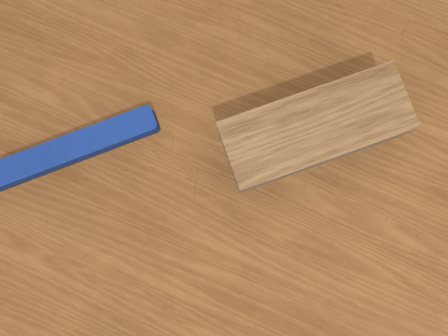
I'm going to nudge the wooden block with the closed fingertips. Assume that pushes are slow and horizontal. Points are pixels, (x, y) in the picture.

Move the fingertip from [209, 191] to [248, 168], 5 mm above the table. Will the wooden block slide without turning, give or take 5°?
Yes.
